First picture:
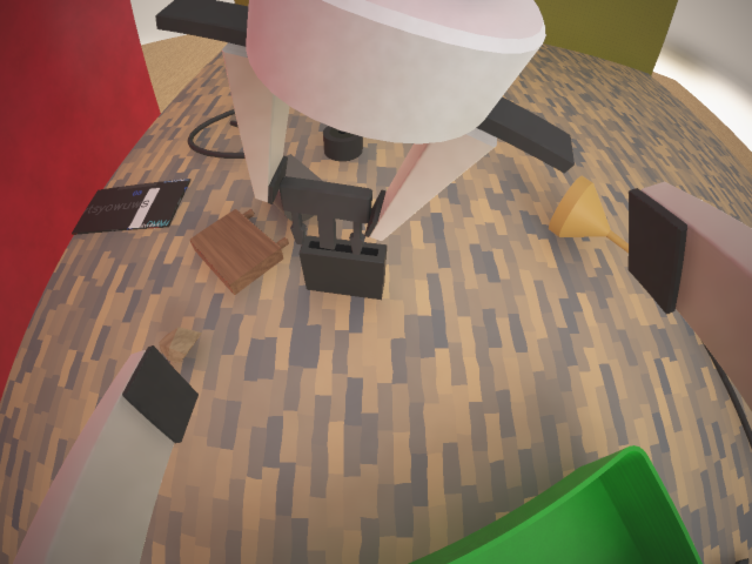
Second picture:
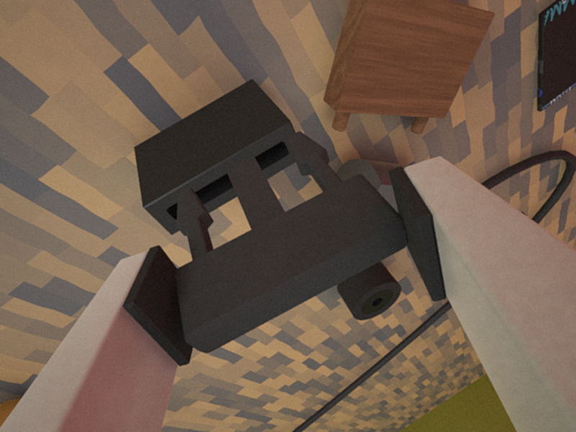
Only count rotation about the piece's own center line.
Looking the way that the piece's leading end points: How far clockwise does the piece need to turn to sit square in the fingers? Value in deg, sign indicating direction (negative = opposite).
-2
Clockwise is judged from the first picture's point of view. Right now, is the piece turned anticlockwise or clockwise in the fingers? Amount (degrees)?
2° clockwise
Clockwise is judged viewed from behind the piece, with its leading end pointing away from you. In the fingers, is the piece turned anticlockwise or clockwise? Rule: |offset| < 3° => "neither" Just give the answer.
neither
